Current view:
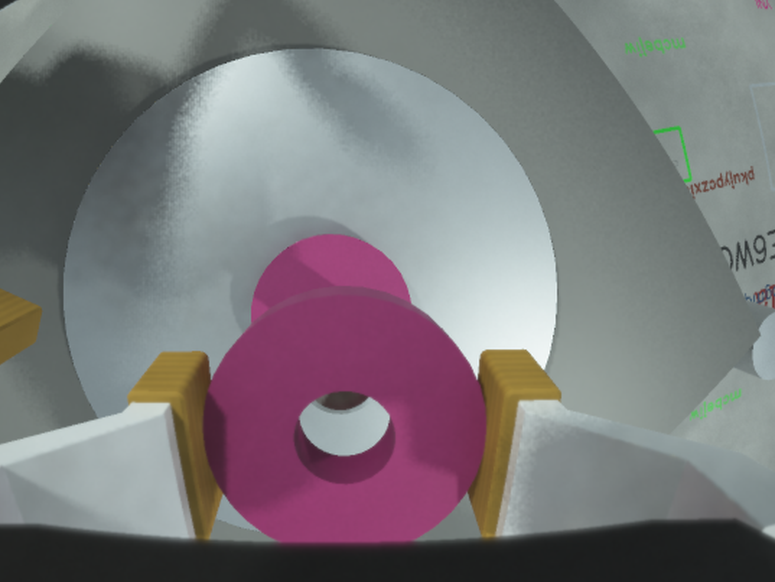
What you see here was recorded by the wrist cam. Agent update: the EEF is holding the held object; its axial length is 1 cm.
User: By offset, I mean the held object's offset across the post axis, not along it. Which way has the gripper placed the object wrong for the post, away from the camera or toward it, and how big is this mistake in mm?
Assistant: Away from the camera, 5.9 mm.
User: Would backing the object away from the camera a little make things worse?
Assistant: Yes
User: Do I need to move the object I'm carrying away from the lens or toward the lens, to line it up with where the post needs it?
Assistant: I need to move it toward the lens.
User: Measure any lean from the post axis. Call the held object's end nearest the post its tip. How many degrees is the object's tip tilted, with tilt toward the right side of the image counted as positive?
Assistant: 3°
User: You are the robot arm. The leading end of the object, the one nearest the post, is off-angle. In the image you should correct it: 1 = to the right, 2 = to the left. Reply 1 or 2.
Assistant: 2
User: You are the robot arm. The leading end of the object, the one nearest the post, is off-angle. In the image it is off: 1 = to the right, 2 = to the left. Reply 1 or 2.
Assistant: 1
